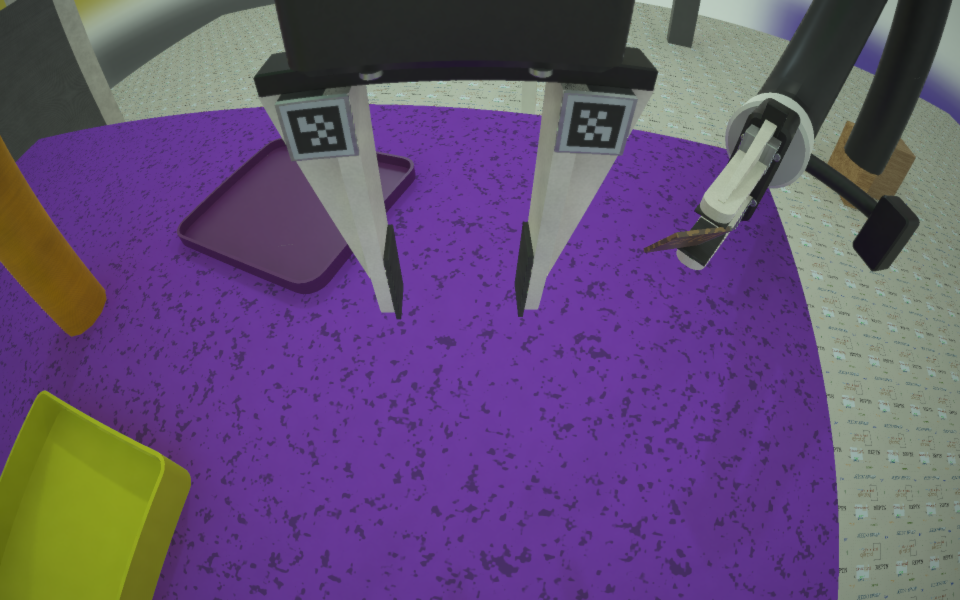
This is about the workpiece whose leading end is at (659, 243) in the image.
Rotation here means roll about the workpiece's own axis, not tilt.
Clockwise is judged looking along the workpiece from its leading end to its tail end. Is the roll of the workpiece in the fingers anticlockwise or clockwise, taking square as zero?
clockwise

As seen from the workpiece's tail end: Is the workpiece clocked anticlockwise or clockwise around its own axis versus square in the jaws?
anticlockwise

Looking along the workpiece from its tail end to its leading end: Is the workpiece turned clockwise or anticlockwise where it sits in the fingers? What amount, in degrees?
anticlockwise, 31°

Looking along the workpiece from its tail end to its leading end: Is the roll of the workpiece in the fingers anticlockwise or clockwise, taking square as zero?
anticlockwise
